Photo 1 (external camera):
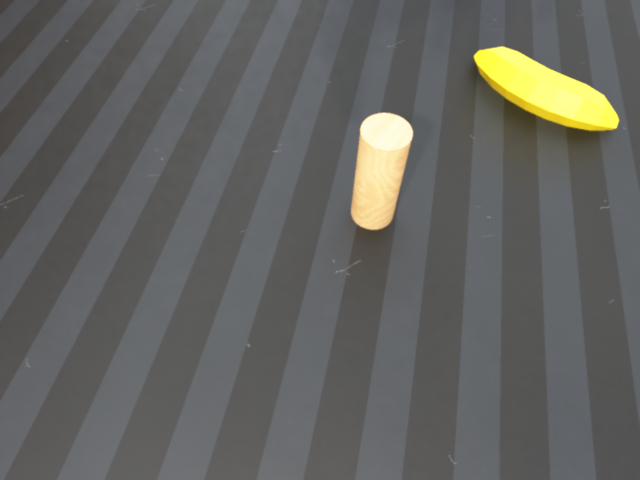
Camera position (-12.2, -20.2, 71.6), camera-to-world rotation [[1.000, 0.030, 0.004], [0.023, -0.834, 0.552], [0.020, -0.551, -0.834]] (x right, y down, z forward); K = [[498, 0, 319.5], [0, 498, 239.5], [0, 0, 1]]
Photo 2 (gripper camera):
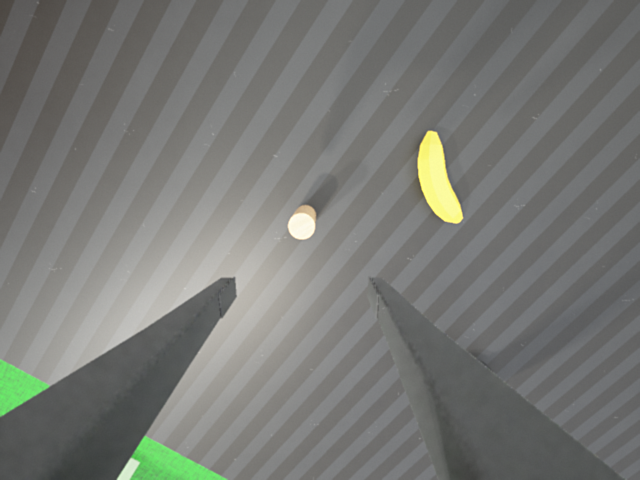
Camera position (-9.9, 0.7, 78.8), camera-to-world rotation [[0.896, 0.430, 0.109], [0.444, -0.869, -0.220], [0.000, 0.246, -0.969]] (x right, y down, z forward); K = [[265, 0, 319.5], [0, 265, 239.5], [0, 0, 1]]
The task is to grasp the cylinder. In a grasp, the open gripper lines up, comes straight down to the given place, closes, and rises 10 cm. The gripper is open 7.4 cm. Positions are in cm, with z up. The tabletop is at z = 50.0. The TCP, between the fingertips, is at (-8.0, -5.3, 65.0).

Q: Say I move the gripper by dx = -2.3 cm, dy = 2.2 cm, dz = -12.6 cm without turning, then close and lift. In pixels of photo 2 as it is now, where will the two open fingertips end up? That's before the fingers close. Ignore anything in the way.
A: (261, 206) and (335, 206)

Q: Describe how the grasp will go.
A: It slips out as the fingers close.
